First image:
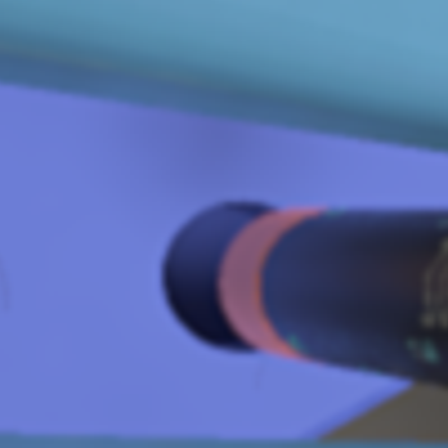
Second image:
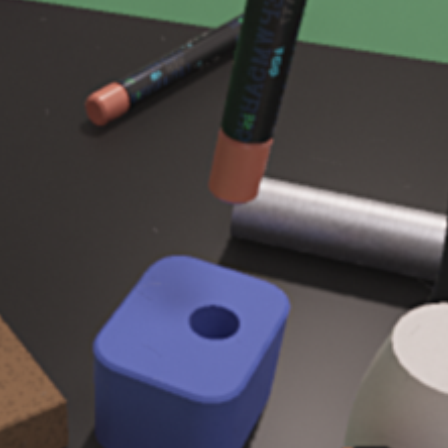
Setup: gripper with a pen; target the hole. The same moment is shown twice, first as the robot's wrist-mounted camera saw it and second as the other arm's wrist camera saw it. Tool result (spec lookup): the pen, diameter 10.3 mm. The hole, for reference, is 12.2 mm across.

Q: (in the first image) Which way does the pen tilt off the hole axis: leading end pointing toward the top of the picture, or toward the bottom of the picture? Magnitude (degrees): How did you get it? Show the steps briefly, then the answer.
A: Leading end at [296, 283]
30 mm back along its center line: [409, 294]
If it were straight, that would be at [354, 288]
The difference has a component of 5.8 px toward the bottom of the picture
At about 16.84 px/mm, that's 5.8 / 16.84 = 0.3 mm
Its rear end leans asin(0.3 / 30) = 1° that way, so its leading end points toward the top of the picture
=> Up, 1 degree
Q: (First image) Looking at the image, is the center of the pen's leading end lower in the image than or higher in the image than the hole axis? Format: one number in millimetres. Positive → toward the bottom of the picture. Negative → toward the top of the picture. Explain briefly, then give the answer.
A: Leading end at [296, 283], hole at [244, 277]
Gap along the axis ≈ 34.3 mm
Pushed straight in, it lands at [246, 279]
Its miss has a component of 1.9 px toward the bottom of the picture
Scale that way ≈ 12.58 px/mm
Offset = 1.9 / 12.58 = 0.2 mm
=> 0.2
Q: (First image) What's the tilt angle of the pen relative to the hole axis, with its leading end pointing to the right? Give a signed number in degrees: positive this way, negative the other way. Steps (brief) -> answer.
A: Leading end at [296, 283]
30 mm back along its center line: [409, 294]
If it were straight, that would be at [354, 288]
The difference has a component of 54.9 px to the right
At about 17.62 px/mm, that's 54.9 / 17.62 = 3.1 mm
Its rear end leans asin(3.1 / 30) = 6° that way, so its leading end points to the left
=> -6
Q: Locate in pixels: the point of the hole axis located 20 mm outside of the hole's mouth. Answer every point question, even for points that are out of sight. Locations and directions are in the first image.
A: [271, 279]
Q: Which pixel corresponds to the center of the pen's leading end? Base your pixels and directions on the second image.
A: [232, 193]
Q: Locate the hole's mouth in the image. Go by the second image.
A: [214, 322]
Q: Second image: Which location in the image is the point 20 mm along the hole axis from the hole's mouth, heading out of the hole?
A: [223, 251]
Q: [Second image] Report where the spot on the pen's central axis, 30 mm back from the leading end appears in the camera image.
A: [267, 38]
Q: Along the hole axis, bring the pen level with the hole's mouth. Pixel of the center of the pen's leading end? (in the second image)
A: [215, 322]
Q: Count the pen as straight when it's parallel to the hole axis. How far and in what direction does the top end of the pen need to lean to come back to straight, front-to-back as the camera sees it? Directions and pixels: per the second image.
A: 4° toward the camera
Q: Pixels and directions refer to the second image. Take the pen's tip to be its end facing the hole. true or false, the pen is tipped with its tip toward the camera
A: true
